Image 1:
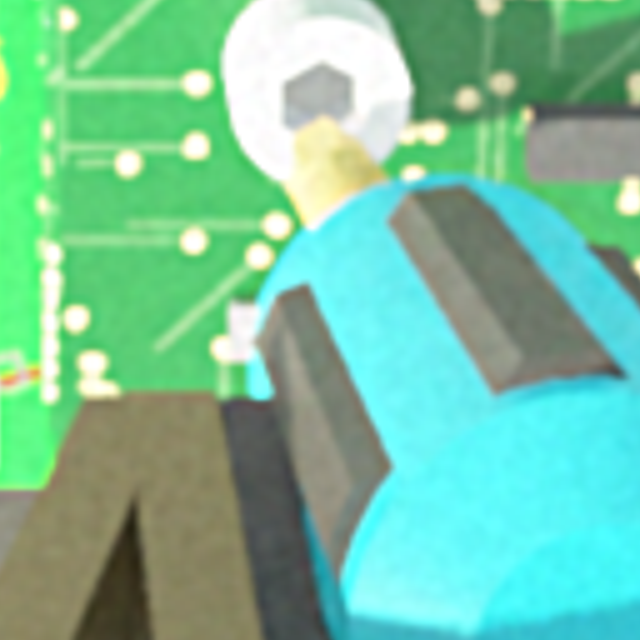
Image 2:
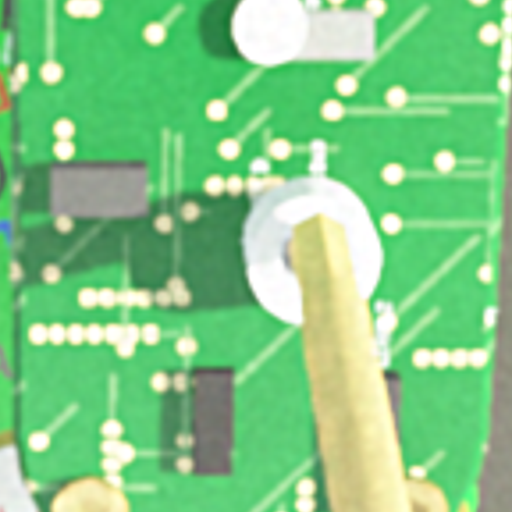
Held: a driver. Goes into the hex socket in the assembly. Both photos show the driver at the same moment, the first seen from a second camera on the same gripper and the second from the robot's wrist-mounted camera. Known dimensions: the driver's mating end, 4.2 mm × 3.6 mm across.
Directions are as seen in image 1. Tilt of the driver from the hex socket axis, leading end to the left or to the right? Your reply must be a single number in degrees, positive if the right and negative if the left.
-3

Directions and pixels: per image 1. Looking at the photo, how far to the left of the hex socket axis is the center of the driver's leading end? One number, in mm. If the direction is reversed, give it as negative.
0.6

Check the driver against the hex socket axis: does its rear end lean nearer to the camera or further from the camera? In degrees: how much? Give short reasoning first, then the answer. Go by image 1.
If it were straight, the driver would be seen about 21° from end-on
It's seen about 10° from end-on
Its rear end leans 21 - 10 = 11° nearer to the camera, so its leading end points further from the camera
=> nearer, 11°

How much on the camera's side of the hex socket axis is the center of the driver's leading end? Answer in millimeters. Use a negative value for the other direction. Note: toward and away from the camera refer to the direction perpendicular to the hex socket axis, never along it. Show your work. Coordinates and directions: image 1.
Image 1: leading end at (323, 159), hex socket at (321, 103)
Image 2: leading end at (318, 236), hex socket at (314, 260)
Let g be the gap along the axis, d the offset away from image 1's camera, and s the offset to the right in image 1
s ≈ -0.6 mm
In image 1 it looks 2.7 mm out along the axis: 0.35 g + 0.94 d = 2.7
In image 2 it looks -1.4 mm out along the axis: 0.26 g - 0.96 d - 0.11 s = -1.4
Solving: g = 2.1 mm, d = 2.1 mm
=> -2.1
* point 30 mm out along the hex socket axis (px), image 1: (380, 343)
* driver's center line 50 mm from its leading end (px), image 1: (436, 355)
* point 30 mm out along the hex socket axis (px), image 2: (359, 387)
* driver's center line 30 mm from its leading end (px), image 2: (361, 464)
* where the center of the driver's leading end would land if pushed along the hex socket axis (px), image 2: (315, 229)
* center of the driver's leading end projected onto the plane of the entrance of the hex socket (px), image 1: (319, 144)
